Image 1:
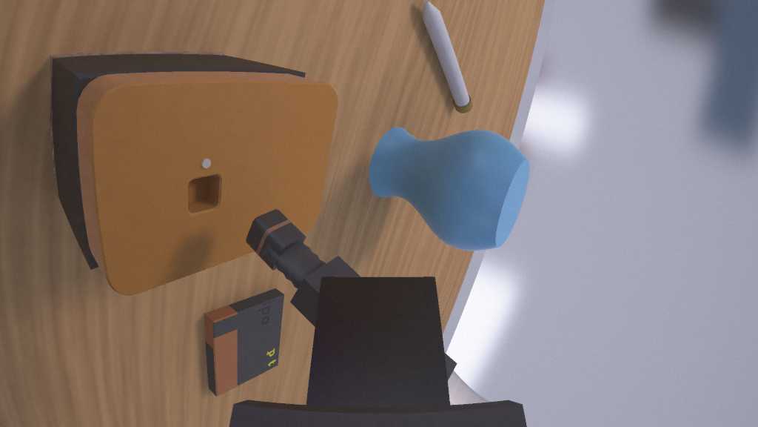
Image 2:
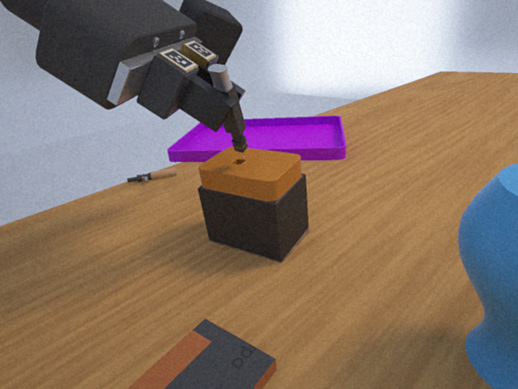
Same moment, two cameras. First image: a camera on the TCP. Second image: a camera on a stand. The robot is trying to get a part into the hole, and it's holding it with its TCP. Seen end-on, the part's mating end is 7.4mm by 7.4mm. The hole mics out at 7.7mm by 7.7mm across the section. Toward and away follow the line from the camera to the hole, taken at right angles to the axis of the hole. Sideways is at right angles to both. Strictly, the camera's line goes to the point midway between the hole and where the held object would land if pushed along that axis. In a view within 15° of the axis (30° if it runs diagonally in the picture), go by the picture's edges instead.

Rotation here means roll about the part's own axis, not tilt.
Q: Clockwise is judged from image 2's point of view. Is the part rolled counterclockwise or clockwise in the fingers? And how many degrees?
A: clockwise, 19.9 degrees
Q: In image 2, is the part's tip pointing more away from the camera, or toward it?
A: away
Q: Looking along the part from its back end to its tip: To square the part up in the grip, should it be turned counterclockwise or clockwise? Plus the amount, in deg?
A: counterclockwise, 19.9 degrees
